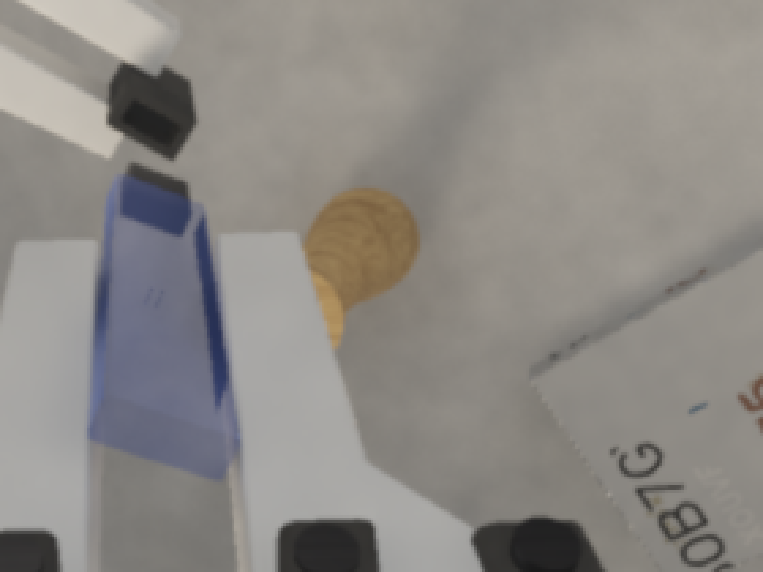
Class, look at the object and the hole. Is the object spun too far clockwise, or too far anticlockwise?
anticlockwise
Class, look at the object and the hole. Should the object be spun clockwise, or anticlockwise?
clockwise
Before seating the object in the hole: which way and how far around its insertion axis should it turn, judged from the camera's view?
clockwise 8°
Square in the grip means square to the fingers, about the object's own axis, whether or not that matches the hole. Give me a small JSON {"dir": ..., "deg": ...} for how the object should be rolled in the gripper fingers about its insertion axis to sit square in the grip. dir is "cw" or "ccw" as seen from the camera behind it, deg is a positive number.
{"dir": "ccw", "deg": 24}
